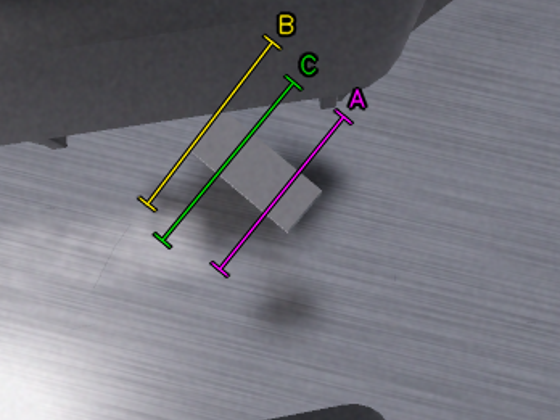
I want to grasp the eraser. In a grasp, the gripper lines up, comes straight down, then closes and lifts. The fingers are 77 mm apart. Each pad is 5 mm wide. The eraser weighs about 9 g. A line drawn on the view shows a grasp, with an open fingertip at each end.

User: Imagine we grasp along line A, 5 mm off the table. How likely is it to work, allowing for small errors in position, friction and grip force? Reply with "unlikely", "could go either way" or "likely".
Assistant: likely
